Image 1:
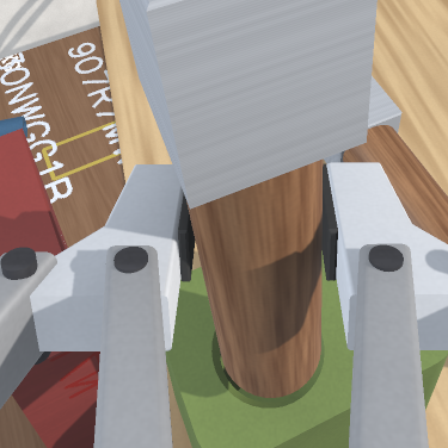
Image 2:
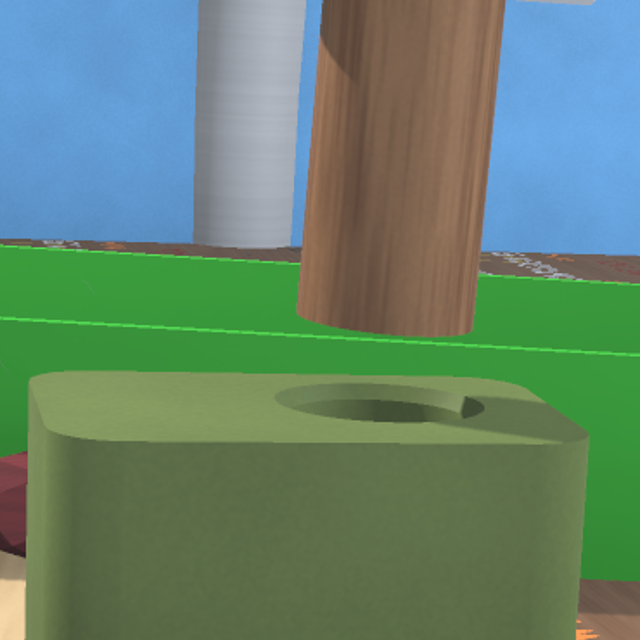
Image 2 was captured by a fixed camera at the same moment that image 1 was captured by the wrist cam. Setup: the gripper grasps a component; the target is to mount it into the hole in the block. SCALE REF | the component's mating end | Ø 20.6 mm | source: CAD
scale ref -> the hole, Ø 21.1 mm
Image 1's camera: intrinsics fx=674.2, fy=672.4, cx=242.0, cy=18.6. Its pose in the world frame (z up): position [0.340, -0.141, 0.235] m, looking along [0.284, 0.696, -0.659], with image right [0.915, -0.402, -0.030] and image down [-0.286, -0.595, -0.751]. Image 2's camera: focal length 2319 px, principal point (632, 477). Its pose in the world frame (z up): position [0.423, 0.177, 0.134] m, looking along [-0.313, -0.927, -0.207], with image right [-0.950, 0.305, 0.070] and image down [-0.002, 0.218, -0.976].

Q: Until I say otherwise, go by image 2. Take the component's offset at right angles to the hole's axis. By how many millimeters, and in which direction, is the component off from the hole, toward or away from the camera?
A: 3 mm away from the camera

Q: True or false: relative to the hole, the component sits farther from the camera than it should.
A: True

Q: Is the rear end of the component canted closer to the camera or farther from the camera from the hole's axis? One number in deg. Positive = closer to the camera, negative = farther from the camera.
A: +0.5
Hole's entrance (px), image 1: (267, 346)
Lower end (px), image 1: (270, 343)
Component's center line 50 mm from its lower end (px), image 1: (255, 205)
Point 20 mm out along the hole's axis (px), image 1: (267, 303)
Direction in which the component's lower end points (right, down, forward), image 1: [0.07, 0.75, 0.66]
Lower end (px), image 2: (385, 320)
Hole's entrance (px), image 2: (379, 402)
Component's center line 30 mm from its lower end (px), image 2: (408, 61)
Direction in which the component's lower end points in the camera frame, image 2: [-0.11, 0.97, 0.21]
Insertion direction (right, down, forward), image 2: [-0.07, 0.98, 0.21]
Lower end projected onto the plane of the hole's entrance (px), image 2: (381, 397)
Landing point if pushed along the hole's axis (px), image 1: (270, 362)
